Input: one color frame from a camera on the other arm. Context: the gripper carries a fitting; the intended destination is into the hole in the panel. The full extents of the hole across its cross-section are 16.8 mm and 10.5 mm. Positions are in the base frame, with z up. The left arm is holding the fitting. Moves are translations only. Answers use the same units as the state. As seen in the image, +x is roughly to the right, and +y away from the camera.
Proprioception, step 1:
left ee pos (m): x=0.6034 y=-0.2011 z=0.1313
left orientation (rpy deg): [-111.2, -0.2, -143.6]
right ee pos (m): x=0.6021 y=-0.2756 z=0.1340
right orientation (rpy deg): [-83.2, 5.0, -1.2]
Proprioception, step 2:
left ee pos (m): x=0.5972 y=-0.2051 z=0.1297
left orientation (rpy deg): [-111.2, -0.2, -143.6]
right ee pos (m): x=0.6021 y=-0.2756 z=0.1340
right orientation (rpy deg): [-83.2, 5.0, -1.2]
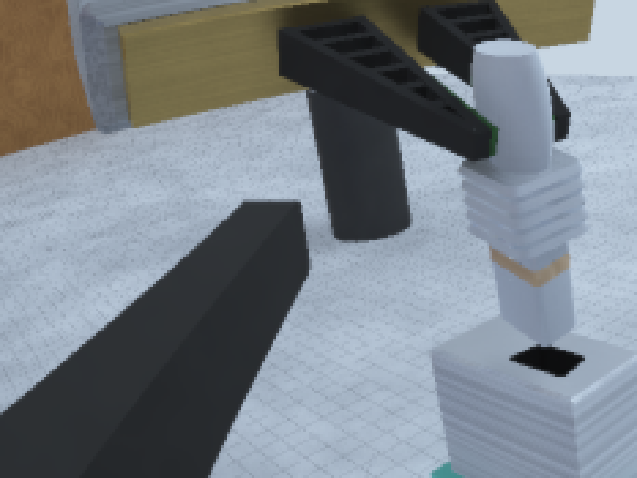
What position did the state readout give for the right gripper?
x=0.6021 y=-0.2756 z=0.1340
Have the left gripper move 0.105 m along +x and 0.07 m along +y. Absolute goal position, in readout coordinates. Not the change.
x=0.7022 y=-0.1351 z=0.1297
